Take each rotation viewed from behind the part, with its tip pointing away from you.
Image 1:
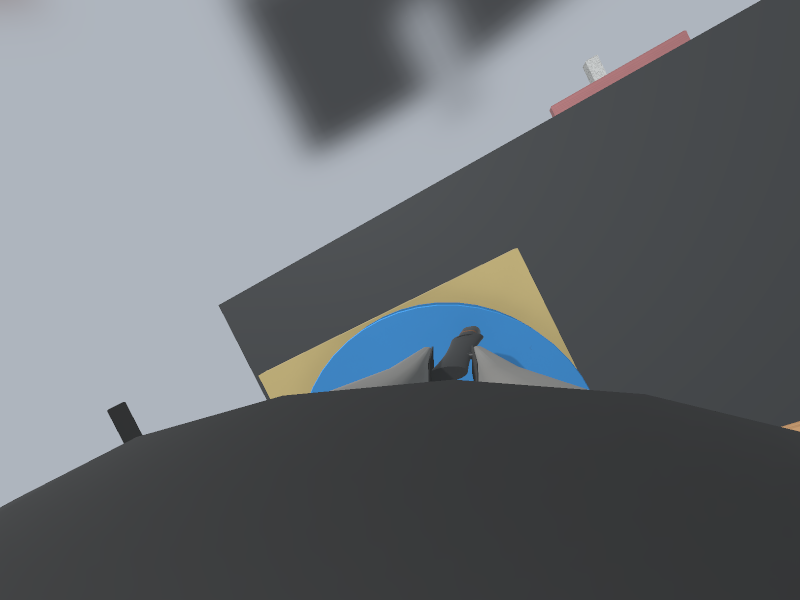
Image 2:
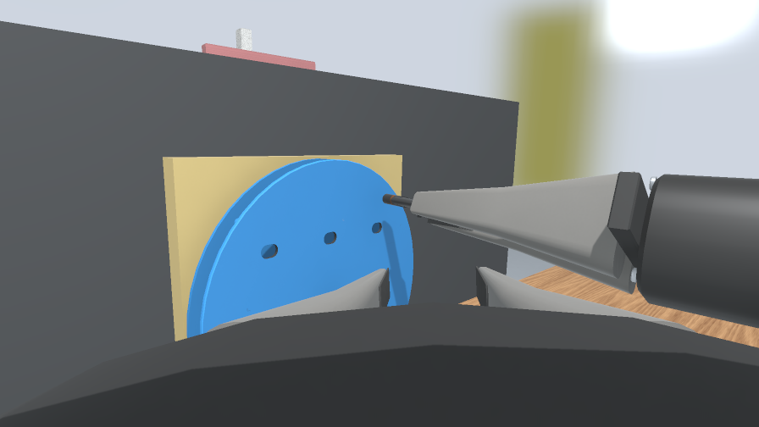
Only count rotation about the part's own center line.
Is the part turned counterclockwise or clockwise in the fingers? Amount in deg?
Counterclockwise, 13 degrees
